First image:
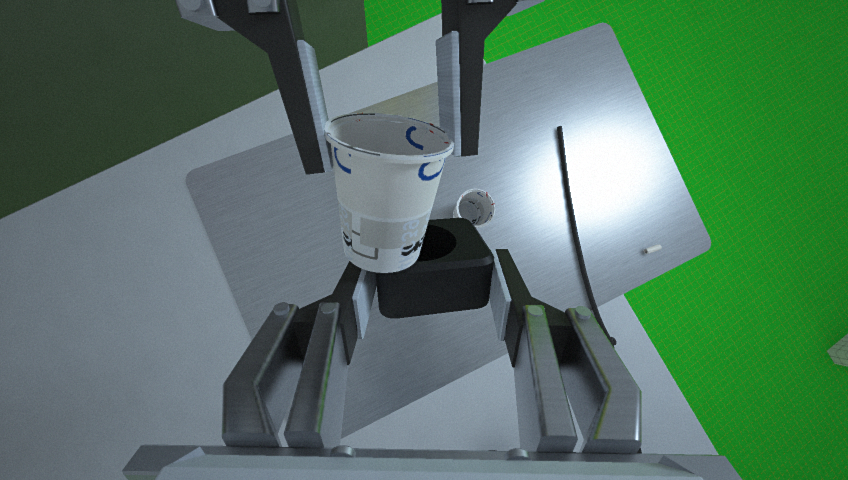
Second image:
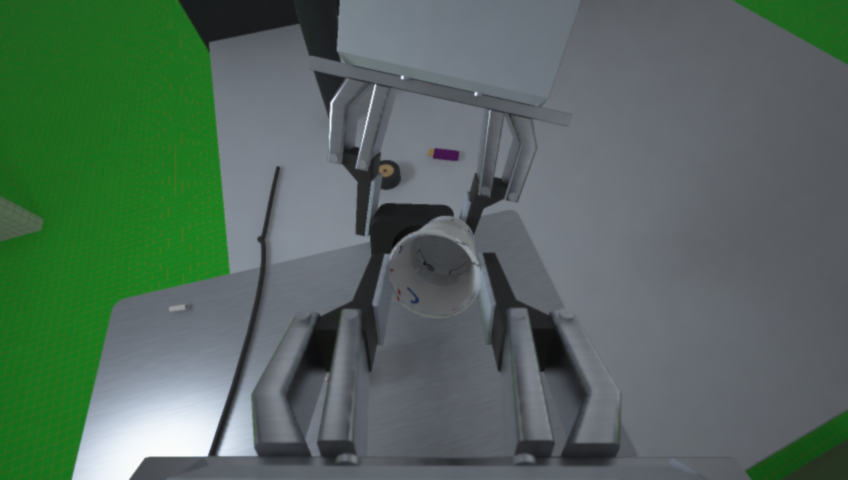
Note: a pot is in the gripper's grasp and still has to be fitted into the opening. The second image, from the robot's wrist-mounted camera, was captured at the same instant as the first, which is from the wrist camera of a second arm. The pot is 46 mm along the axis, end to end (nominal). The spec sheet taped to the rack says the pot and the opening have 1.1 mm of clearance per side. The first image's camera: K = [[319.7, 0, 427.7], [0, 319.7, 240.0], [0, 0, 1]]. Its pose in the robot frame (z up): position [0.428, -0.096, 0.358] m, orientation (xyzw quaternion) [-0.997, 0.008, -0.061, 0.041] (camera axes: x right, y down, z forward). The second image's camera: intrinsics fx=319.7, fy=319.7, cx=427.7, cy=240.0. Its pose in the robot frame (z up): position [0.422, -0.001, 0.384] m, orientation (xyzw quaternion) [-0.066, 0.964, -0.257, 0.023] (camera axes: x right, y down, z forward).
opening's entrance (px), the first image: x=419, y=240
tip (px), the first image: x=382, y=247
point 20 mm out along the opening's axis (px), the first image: x=418, y=197
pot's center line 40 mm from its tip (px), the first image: x=389, y=150
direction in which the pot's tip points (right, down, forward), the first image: [-0.14, 0.81, 0.58]
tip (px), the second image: x=447, y=241
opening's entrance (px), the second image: x=419, y=250
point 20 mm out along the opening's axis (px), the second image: x=415, y=268
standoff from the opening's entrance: 2.7 mm
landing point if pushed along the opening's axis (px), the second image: x=447, y=239
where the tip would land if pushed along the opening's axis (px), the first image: x=382, y=253

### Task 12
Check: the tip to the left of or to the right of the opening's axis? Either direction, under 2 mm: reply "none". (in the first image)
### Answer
left

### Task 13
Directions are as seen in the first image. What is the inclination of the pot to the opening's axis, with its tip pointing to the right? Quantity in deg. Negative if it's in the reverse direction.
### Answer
-7

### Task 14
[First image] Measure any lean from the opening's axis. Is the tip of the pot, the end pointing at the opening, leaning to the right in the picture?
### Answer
No

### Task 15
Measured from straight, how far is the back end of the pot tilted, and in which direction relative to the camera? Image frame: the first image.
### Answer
6°, toward the camera

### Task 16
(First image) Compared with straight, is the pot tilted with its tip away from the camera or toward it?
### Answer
It's tilted with its tip away from the camera.

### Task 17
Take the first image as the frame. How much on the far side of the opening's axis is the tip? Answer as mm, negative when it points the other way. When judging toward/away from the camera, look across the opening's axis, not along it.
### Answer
-8.8

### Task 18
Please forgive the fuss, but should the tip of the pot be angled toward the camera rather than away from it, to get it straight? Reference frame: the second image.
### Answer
Yes

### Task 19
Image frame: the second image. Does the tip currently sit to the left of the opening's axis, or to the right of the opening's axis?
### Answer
right

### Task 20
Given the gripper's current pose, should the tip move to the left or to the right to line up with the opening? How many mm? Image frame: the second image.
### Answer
left, 15.1 mm
